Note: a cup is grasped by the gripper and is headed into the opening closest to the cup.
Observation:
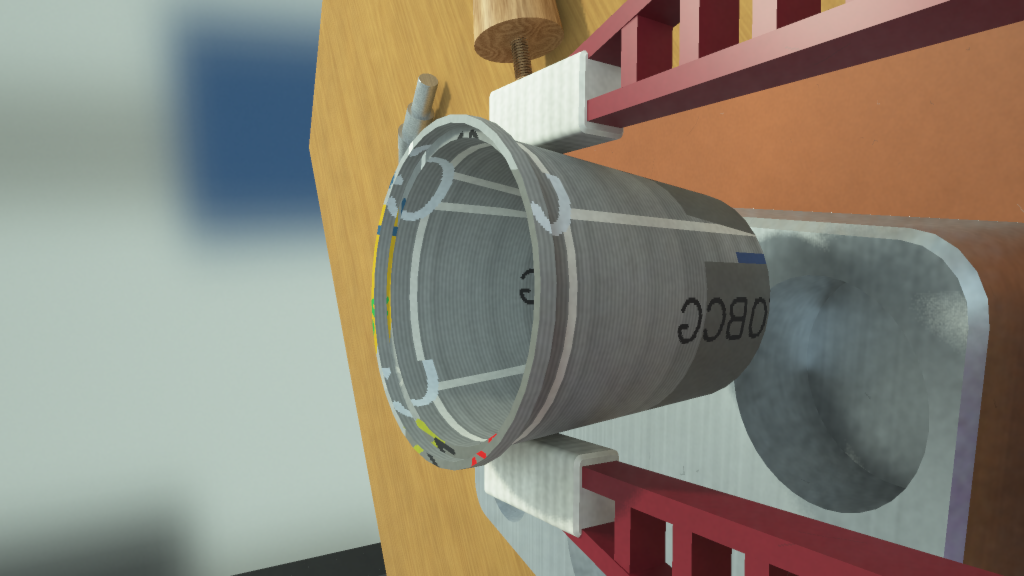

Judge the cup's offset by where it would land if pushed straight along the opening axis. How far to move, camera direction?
9.7 mm toward the camera.
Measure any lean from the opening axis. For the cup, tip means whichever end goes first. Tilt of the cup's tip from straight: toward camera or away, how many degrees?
Away, 11°
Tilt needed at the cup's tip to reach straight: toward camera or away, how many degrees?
Toward, 11°
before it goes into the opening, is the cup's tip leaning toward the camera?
no
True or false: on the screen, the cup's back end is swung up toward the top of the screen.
True
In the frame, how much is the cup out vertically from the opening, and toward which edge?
17.8 mm, toward the top edge
